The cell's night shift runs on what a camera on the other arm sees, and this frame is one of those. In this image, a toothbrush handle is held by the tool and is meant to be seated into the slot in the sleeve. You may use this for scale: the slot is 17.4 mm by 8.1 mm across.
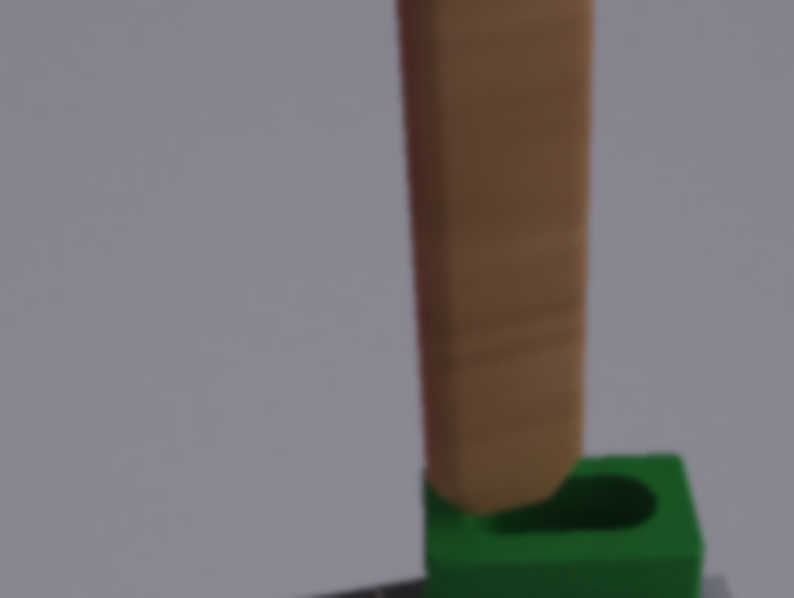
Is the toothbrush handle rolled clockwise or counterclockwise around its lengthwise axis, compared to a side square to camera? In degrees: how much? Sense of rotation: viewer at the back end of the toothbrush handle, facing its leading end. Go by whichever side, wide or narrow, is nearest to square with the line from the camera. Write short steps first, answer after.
Across its leading end, its midline runs from (460, 509) to (551, 486)
Square to the camera, that would run from (457, 499) to (555, 496)
So it's rolled about 21° counterclockwise
=> 21 degrees counterclockwise
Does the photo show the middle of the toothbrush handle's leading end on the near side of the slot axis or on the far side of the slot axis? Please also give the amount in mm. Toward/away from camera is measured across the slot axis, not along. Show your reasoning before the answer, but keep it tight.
Leading end at (506, 497), slot at (558, 503)
Gap along the axis ≈ 1.1 mm
Pushed straight in, it lands at (506, 507)
Its miss has a component of 4.3 px to the near side
Scale that way ≈ 7.02 px/mm
Offset = 4.3 / 7.02 = 0.6 mm
=> 0.6 mm to the near side
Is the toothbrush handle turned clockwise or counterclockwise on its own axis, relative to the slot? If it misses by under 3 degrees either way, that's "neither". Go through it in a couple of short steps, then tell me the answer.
Across its leading end, its midline runs from (460, 509) to (551, 486)
Matched to the slot, that would run from (457, 500) to (554, 495)
So it's rolled about 18° counterclockwise
=> Counterclockwise
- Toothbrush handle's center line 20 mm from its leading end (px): (502, 295)
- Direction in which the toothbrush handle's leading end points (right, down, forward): [0.06, 0.75, 0.65]
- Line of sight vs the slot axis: 52 degrees
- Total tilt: 1 degree
